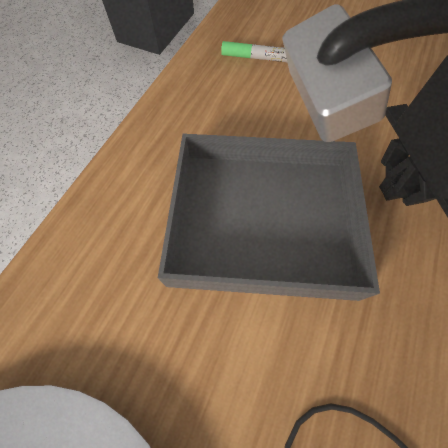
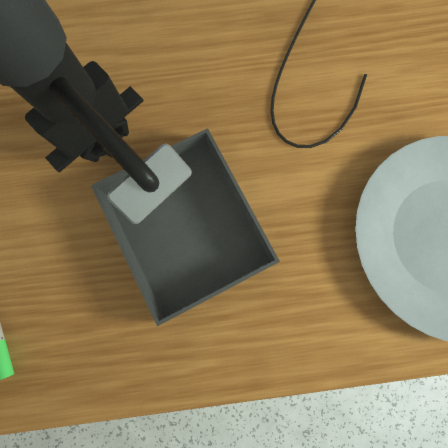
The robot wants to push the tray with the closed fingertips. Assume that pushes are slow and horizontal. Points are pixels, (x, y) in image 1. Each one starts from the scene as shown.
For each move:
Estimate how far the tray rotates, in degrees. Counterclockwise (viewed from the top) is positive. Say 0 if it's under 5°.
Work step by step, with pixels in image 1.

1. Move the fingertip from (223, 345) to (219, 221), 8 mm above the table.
Center of mass: (264, 215)
Looking along the push, its line passes 43 mm left of the center of mass.
Pushing on the left turns it clockwise.
Answer: -32

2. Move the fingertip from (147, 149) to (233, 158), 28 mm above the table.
Center of mass: (264, 215)
Looking along the push, its line passes 50 mm left of the center of mass.
Pushing on the left turns it clockwise.
Answer: -16

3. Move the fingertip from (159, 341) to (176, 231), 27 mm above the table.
Center of mass: (264, 215)
Looking along the push, its line passes 78 mm left of the center of mass.
Pushing on the left turns it clockwise.
Answer: -20
